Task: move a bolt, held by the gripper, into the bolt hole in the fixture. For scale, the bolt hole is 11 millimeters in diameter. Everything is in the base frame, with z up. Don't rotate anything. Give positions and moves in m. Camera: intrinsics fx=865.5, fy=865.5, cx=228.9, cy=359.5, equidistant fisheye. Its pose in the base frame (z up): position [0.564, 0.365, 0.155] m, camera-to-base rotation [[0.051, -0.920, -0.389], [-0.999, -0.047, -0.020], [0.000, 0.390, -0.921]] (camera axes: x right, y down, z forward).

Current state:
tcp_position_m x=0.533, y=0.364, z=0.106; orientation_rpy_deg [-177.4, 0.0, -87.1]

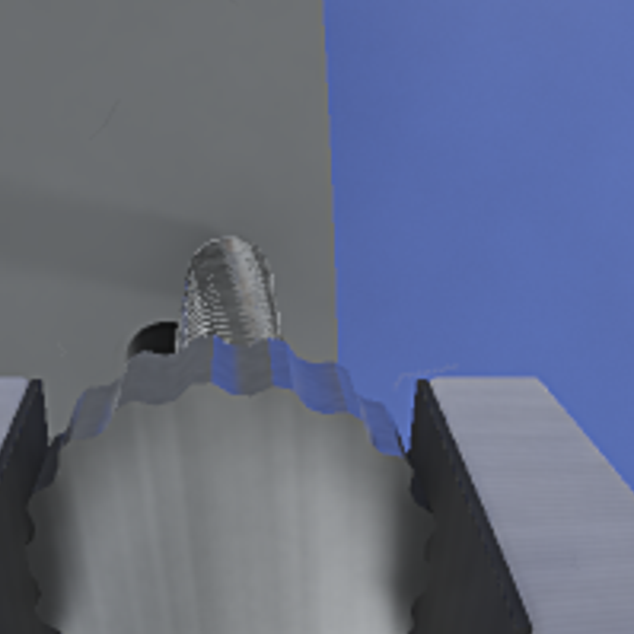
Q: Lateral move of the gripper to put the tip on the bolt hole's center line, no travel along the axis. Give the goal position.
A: x=0.520, y=0.371, z=0.106

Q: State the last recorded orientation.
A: [-177.4, 0.0, -87.1]
